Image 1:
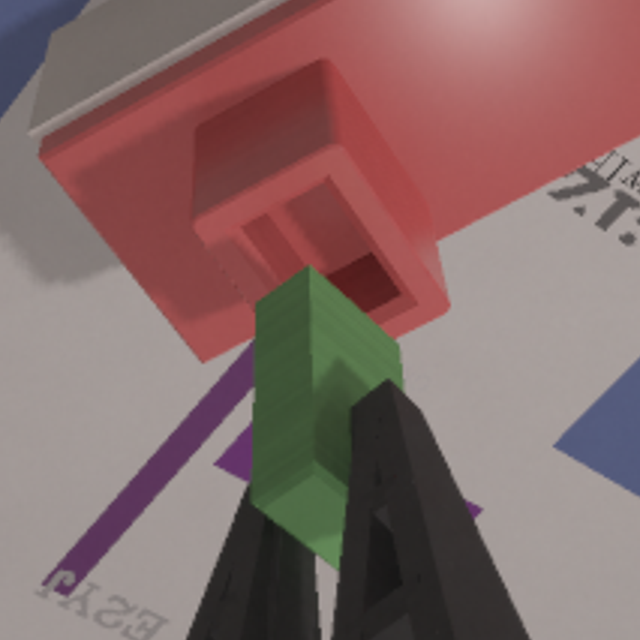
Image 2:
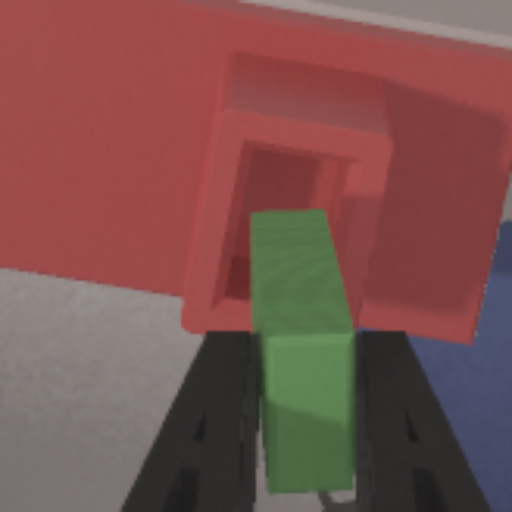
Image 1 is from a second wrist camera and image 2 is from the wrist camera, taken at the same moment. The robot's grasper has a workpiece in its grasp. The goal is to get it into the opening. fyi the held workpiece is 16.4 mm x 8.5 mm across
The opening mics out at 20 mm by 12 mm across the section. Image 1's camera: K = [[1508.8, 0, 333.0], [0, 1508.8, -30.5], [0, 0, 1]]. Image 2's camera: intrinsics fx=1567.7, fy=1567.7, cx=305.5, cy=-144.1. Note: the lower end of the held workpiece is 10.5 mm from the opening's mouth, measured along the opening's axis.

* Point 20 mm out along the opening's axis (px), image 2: (288, 314)
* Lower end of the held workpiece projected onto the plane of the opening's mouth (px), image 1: (323, 268)
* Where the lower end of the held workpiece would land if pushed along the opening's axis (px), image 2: (286, 236)
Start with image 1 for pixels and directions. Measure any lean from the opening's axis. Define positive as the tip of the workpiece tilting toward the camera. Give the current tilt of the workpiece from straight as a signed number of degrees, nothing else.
3
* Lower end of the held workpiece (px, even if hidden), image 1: (328, 319)
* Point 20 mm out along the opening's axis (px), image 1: (333, 371)
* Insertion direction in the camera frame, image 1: [-0.06, -0.41, 0.91]
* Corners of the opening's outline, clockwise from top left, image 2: (253, 152), (350, 169), (319, 318), (223, 303)
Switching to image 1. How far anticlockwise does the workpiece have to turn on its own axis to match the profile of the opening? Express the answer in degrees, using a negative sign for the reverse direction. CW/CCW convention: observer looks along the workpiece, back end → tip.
-11
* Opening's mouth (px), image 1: (323, 268)
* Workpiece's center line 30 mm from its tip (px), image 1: (336, 515)
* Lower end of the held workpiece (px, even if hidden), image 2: (287, 275)
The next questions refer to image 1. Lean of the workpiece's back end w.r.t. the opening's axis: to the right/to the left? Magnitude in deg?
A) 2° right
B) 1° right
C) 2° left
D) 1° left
C
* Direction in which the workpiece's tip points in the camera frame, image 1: [-0.03, -0.46, 0.89]
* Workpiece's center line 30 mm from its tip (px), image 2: (310, 407)
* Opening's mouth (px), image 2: (286, 236)
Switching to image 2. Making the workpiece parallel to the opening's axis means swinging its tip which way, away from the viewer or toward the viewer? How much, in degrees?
Toward, 1°
